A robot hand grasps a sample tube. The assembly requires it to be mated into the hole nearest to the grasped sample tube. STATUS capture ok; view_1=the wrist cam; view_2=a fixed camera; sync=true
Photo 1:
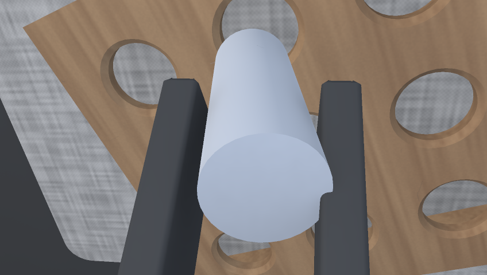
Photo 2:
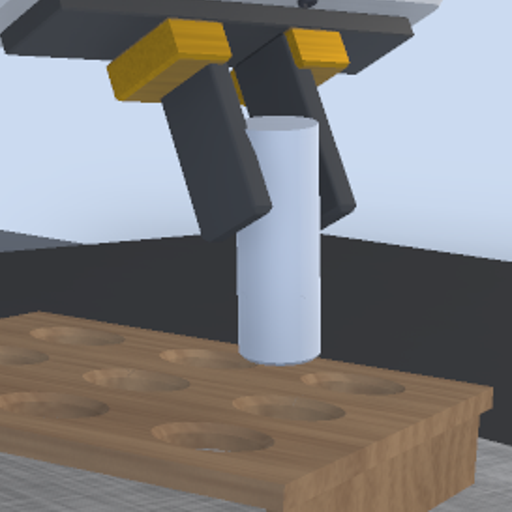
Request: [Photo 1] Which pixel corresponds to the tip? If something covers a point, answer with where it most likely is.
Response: (251, 64)
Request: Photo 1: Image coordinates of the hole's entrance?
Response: (257, 33)
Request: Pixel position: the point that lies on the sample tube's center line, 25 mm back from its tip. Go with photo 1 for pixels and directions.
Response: (255, 103)
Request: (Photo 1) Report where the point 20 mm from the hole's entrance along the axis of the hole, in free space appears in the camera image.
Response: (248, 58)
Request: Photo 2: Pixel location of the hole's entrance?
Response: (288, 407)
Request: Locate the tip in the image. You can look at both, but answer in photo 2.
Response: (279, 354)
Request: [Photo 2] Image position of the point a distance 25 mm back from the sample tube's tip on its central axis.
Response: (278, 251)
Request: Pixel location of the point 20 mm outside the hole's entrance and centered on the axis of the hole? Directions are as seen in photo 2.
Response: (295, 322)
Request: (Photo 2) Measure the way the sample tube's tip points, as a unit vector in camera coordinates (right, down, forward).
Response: [0.03, 0.99, 0.16]
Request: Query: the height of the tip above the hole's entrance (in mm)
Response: 12 mm
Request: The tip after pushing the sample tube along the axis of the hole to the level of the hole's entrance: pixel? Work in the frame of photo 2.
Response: (276, 403)
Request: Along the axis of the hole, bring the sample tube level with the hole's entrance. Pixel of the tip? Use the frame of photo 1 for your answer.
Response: (256, 49)
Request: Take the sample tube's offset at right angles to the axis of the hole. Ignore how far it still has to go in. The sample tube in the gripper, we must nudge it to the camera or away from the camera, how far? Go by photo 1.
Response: To the camera, 4 mm.
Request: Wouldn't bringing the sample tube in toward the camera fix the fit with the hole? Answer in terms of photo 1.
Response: Yes
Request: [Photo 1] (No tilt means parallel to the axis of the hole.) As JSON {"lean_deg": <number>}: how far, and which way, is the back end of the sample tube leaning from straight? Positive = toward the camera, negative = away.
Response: {"lean_deg": 5}
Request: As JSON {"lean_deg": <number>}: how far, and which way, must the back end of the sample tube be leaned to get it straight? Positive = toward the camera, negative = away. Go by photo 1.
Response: {"lean_deg": -5}
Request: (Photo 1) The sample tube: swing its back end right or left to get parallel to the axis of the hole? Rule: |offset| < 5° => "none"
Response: left
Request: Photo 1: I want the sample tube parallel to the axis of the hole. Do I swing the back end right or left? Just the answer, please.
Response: left
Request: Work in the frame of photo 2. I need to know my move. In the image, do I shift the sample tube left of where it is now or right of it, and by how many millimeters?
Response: Right of it, 3 mm
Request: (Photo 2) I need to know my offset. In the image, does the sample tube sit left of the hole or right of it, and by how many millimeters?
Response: Left of it, 3 mm
